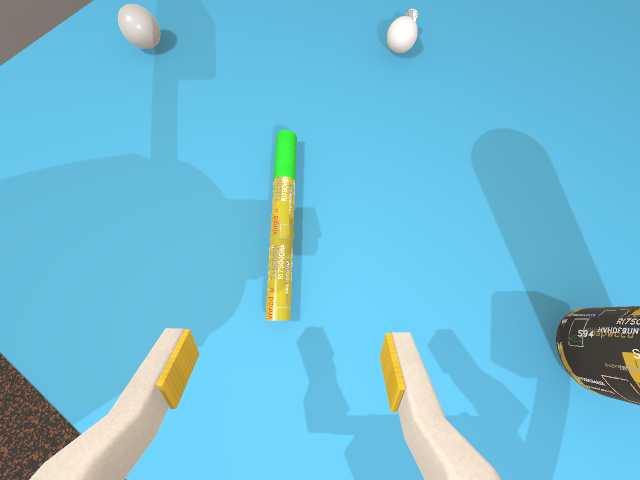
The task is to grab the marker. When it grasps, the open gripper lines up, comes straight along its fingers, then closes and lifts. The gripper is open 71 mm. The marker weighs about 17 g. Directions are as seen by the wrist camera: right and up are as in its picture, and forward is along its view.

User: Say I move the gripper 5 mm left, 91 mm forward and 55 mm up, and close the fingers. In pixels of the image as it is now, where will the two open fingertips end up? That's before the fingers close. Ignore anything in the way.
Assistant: [247, 216] and [345, 218]

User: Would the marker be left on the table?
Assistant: No.

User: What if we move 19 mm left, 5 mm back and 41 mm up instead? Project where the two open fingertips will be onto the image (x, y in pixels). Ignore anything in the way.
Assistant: [136, 234] and [332, 238]

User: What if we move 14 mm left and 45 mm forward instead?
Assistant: [209, 310] and [338, 312]
